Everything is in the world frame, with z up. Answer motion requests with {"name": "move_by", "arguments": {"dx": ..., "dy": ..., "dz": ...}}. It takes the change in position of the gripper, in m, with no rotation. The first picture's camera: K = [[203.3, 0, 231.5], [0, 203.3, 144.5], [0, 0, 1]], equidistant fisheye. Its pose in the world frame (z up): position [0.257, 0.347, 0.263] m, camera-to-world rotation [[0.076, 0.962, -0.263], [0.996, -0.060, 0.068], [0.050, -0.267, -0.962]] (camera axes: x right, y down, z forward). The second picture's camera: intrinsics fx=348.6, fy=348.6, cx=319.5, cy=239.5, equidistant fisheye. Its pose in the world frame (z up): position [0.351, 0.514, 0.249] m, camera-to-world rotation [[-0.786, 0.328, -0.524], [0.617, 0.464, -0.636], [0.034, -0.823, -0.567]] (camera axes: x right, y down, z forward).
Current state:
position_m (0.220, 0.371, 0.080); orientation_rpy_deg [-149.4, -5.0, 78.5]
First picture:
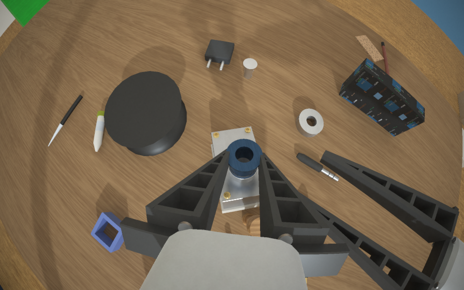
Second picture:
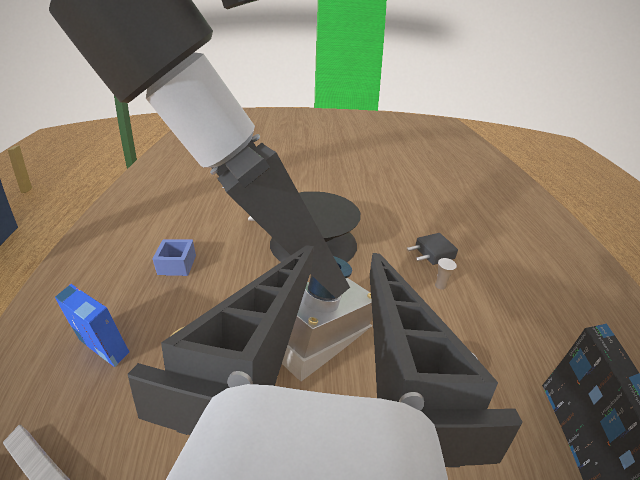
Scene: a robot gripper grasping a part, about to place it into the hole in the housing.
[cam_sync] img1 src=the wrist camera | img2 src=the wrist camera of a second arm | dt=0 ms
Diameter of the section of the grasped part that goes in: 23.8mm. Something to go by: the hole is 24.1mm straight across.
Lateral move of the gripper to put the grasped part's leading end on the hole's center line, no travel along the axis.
{"name": "move_by", "arguments": {"dx": 0.000, "dy": 0.000, "dz": 0.000}}
